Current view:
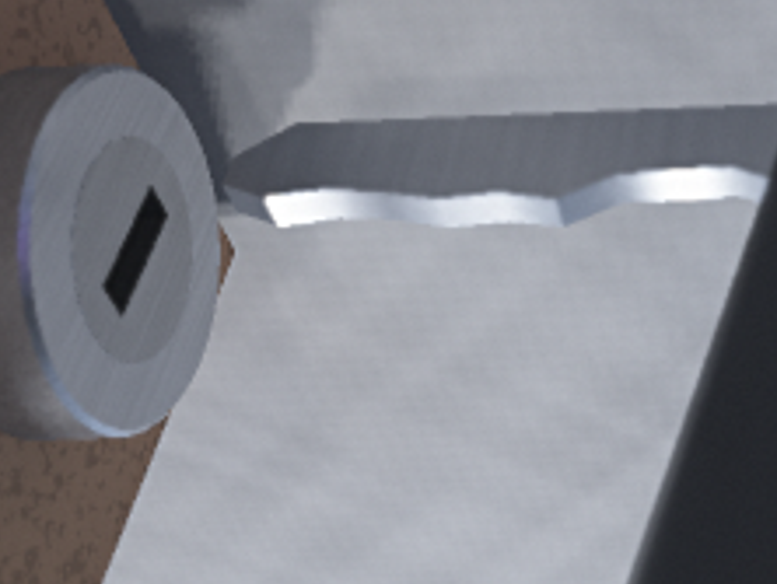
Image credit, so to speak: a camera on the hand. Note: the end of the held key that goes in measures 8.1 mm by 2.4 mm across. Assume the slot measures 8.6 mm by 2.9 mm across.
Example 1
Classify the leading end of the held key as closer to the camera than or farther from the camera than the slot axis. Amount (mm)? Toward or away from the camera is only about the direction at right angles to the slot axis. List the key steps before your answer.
Leading end at (235, 184), slot at (135, 249)
Gap along the axis ≈ 6.6 mm
Pushed straight in, it lands at (126, 188)
Its miss has a component of 7.0 px closer to the camera
Scale that way ≈ 8.53 px/mm
Offset = 7.0 / 8.53 = 0.8 mm
Answer: 0.8 mm closer

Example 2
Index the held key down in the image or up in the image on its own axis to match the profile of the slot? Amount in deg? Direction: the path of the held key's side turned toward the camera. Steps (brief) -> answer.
Across its leading end, its midline runs from (228, 170) to (242, 197)
Matched to the slot, that would run from (228, 170) to (242, 197)
So it's rolled about 0°
Answer: 0°

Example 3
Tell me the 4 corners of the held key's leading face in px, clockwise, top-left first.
(233, 156), (247, 184), (236, 211), (222, 184)

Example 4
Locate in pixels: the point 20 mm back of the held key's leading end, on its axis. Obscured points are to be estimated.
(561, 170)

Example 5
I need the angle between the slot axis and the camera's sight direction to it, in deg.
63
